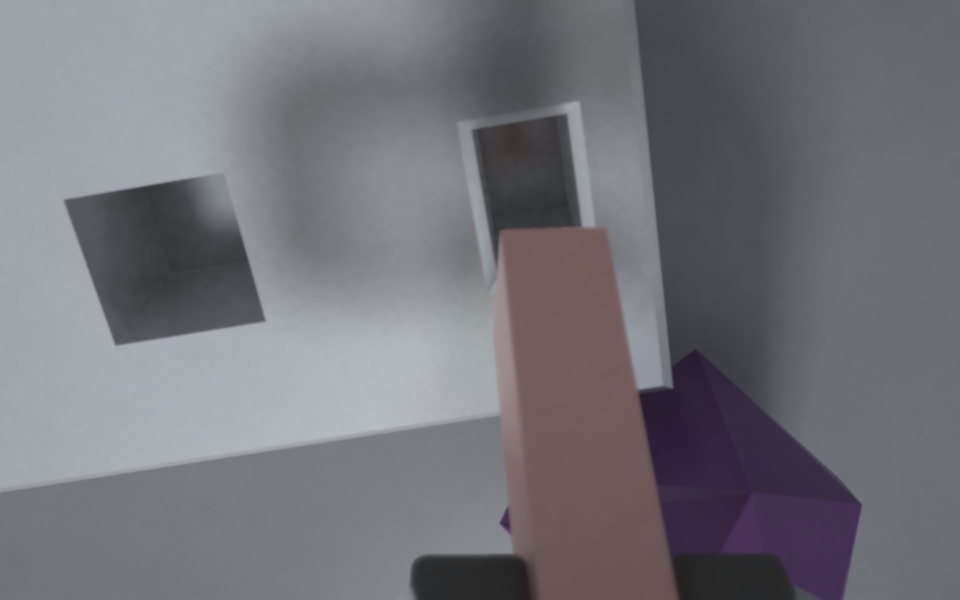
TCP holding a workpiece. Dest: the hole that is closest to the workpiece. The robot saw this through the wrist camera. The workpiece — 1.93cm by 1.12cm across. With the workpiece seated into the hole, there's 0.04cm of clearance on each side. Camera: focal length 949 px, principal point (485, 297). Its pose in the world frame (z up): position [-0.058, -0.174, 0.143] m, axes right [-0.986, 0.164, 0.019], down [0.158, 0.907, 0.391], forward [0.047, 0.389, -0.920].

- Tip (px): (544, 278)
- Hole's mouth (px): (531, 202)
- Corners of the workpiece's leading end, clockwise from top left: (508, 229), (594, 226), (576, 320), (500, 323)
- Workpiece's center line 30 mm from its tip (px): (578, 527)
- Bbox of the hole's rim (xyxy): [471, 116, 588, 282]
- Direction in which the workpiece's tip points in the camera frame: [-0.07, -0.80, 0.59]
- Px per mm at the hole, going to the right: 8.0
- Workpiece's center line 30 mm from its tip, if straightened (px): (571, 410)
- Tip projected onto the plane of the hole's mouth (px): (536, 236)

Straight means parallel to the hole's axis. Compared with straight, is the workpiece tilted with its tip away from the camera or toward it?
It's tilted with its tip toward the camera.

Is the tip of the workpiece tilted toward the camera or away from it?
toward

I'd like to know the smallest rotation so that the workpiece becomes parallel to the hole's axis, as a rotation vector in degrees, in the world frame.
[31, -2, 0]

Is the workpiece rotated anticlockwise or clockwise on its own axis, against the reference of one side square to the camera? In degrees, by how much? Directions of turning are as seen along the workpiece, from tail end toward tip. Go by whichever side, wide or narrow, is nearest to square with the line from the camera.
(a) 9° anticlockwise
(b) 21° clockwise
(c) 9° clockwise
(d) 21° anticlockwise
c

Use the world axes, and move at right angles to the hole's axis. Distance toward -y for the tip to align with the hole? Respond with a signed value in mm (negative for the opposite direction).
4.5

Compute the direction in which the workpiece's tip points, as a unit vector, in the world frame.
[-0.03, -0.51, -0.86]

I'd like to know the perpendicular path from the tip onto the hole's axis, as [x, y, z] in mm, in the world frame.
[-0.1, -4.5, 0.0]

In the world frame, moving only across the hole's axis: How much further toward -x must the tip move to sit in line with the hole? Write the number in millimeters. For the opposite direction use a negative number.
0.1

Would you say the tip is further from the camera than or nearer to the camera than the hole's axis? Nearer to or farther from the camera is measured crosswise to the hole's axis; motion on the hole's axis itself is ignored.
Further

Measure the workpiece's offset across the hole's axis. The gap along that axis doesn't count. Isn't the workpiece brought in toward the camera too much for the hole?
No

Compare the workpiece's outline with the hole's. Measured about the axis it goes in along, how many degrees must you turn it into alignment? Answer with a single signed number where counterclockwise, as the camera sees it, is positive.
+10 degrees
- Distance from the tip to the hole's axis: 4.5 mm
